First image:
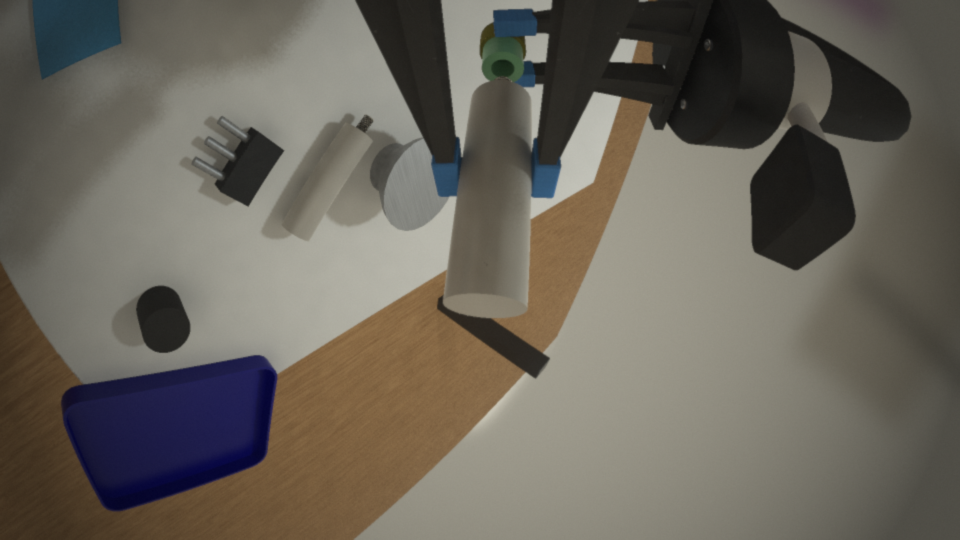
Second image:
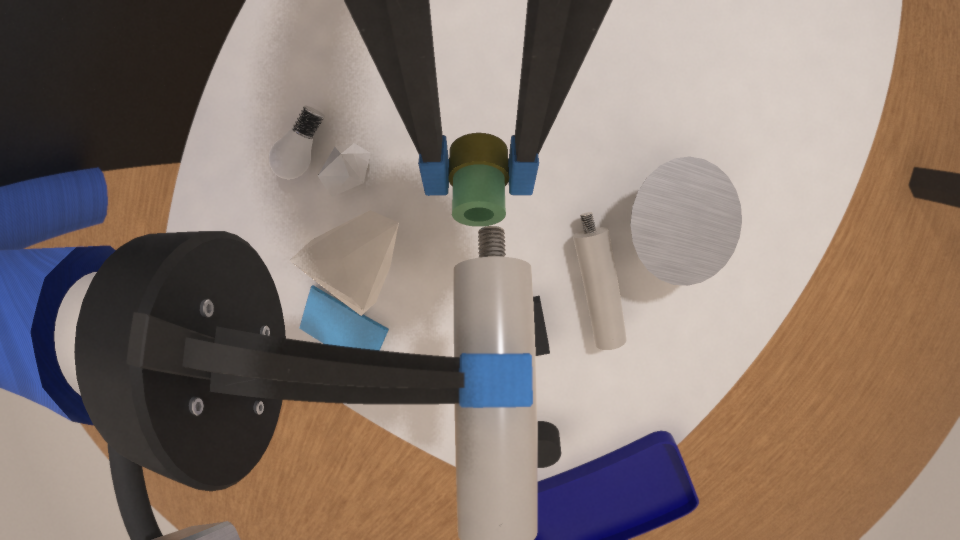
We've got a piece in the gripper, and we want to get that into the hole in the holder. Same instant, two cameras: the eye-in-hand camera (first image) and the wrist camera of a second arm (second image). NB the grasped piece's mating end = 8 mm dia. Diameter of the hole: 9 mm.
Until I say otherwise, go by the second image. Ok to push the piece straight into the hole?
Not yet. Swing the piece's tail end 2° to the near side, pivoting on its tip. Shift the piece 3.6 mm left. Then guide it straight in.
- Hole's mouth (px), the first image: (502, 68)
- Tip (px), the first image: (502, 83)
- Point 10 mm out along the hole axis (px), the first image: (502, 83)
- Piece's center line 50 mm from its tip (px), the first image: (494, 187)
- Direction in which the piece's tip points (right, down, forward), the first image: [0.08, -0.92, 0.37]
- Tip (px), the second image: (491, 230)
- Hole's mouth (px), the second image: (478, 214)
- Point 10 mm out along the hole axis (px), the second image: (478, 245)
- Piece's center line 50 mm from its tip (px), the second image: (495, 407)
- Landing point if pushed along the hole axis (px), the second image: (491, 214)
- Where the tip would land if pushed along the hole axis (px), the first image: (502, 76)
